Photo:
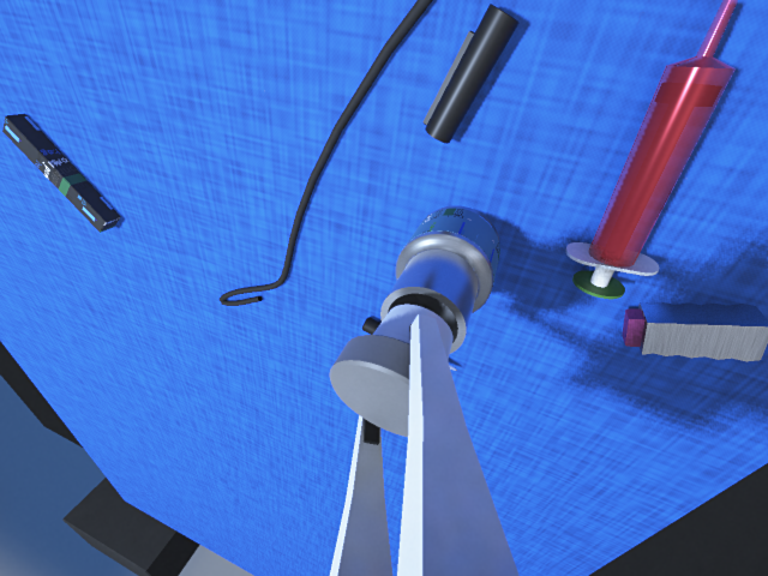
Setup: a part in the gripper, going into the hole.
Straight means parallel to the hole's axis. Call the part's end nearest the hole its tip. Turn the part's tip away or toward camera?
away

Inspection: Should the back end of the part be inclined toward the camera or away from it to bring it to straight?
The back end should be inclined 11° toward the camera.

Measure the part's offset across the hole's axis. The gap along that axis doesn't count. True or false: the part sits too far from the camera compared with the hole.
False

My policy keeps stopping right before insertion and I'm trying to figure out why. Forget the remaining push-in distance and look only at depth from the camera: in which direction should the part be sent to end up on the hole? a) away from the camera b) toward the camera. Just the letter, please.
a

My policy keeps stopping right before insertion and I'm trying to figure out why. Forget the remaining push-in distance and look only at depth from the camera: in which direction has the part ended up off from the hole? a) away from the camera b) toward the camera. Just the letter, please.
b
